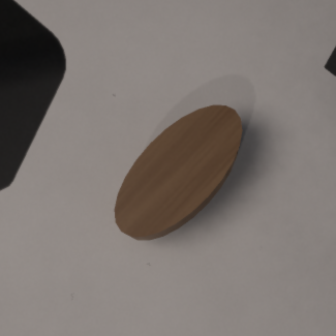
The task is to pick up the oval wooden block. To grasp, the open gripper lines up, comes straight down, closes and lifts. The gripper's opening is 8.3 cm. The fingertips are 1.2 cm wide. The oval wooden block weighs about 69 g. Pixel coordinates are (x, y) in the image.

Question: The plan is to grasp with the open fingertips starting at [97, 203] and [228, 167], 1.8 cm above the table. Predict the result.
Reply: A finger hits the oval wooden block on the way in.
